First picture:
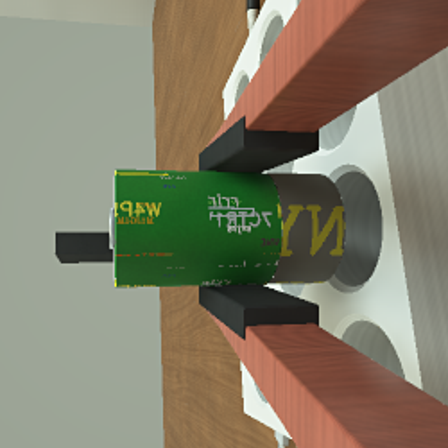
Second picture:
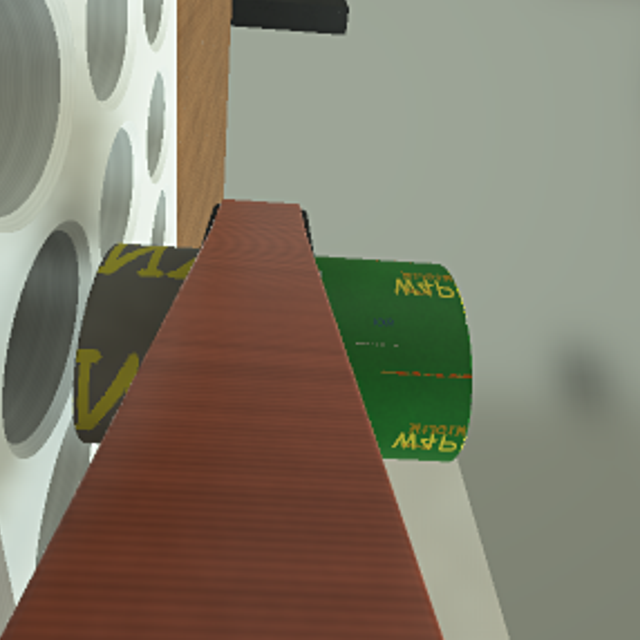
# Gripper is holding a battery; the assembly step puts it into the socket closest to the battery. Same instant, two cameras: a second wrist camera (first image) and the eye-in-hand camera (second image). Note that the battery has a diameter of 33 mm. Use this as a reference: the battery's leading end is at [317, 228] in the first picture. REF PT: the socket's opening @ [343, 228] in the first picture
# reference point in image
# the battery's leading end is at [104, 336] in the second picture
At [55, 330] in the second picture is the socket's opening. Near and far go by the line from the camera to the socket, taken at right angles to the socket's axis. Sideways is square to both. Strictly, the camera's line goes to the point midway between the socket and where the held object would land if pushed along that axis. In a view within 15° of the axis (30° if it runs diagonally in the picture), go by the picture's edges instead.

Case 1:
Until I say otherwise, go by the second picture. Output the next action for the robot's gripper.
It's lined up and straight, so guide it straight in.
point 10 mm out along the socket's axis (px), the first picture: [313, 228]
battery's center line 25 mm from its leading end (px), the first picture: [238, 228]
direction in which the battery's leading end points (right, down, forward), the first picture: [0.99, 0.00, 0.16]
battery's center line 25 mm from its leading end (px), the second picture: [243, 345]
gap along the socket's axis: 8.9 mm
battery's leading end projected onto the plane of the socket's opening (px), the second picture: [53, 333]
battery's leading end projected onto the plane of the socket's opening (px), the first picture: [344, 228]
